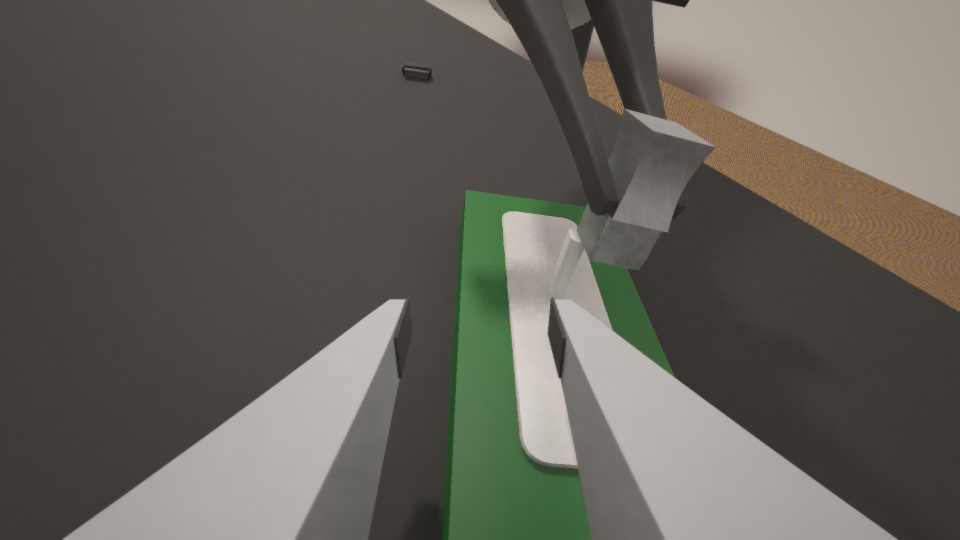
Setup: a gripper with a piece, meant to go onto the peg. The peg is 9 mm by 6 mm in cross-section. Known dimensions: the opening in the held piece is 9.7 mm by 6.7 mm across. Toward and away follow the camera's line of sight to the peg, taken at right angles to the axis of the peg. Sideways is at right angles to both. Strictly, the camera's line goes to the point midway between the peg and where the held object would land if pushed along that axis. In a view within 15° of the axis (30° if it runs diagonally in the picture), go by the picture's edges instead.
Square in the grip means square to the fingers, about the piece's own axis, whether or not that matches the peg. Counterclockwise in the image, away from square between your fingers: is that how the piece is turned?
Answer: No
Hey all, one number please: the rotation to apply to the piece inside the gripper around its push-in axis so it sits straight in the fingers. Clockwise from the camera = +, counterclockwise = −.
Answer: -11°
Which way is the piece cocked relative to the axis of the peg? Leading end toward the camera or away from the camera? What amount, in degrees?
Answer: Toward, 7°
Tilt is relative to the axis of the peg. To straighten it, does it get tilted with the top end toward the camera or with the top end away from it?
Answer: Top toward
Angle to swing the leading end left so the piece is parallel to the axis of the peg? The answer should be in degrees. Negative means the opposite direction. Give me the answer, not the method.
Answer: -2
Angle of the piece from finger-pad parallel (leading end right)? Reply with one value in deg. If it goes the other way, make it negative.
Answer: -5
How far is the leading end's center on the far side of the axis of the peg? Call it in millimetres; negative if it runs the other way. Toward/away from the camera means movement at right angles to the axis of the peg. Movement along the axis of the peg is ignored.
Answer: -6.5
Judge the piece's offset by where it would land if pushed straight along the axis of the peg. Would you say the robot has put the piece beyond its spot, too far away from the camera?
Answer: No
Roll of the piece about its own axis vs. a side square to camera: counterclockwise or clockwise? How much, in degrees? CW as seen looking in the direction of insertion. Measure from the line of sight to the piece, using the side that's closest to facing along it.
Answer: Counterclockwise, 26°
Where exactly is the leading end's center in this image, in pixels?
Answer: (606, 249)
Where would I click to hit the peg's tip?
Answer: (578, 234)
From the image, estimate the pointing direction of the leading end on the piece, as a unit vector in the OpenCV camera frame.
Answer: [-0.24, 0.81, 0.54]
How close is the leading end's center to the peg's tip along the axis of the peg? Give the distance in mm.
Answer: 2.5 mm
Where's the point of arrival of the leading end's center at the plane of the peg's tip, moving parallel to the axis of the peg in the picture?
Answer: (604, 255)
